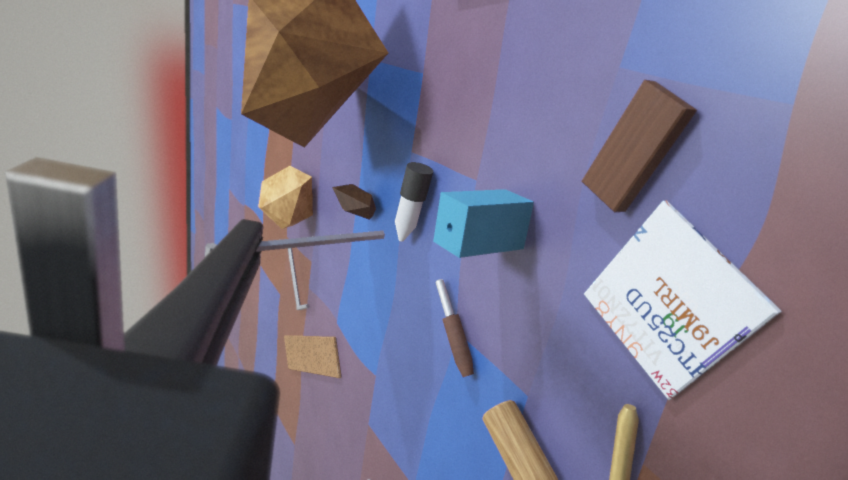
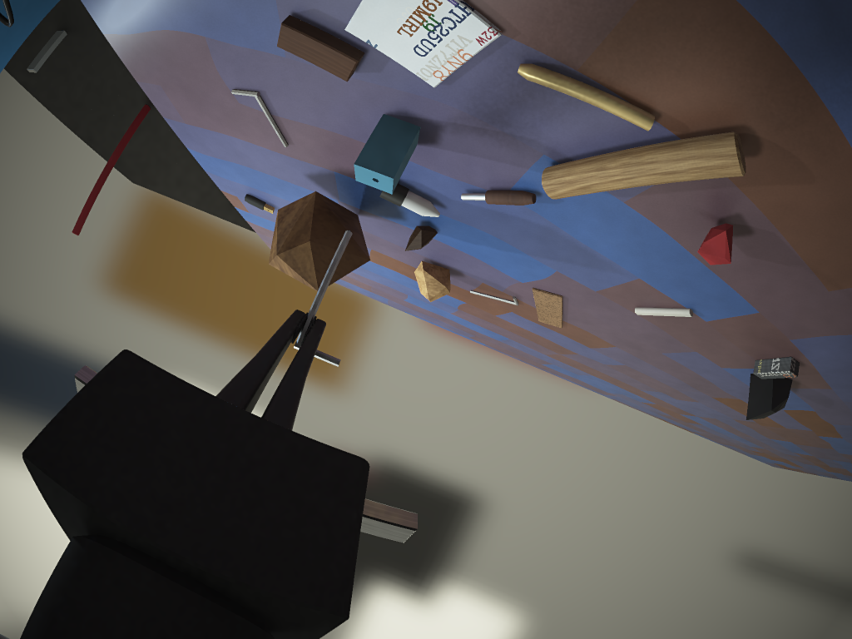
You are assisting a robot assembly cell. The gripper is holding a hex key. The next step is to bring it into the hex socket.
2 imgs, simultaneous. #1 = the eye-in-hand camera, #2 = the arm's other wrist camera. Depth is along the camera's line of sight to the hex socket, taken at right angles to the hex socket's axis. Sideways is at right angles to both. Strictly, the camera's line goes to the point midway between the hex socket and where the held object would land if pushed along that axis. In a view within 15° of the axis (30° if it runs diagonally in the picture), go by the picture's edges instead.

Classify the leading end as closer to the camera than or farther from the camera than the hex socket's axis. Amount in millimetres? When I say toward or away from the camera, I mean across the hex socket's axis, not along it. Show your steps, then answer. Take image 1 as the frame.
Image 1: leading end at (382, 234), hex socket at (449, 227)
Image 2: leading end at (349, 231), hex socket at (375, 180)
Let g be the gap along the axis, d the offset away from image 1's camera, and s the offset downward in image 1
s ≈ 0.4 mm
In image 1 it looks 22.4 mm out along the axis: 0.8 g + 0.61 d = 22.4
In image 2 it looks -0.1 mm across the axis (right is positive): 0.59 d + 0.81 s = -0.1
Solving: g = 28.5 mm, d = -0.7 mm
Final answer: Closer, 0.7 mm

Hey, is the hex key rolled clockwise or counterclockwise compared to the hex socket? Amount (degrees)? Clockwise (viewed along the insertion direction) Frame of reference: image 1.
Hard to tell from this view: probably between 38° clockwise and 5° counterclockwise. A closer look or another angle would help.
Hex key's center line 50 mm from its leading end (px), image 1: (228, 249)
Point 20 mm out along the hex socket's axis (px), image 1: (403, 231)
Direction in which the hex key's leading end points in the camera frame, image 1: [0.82, -0.09, 0.56]
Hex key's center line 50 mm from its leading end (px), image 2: (302, 335)
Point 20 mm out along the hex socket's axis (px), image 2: (357, 215)
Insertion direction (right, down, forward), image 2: [0.37, -0.92, 0.15]
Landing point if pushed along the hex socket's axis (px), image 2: (375, 179)
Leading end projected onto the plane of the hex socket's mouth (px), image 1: (450, 228)

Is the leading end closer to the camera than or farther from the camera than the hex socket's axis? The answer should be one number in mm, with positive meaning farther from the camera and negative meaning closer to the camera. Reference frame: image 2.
-0.7
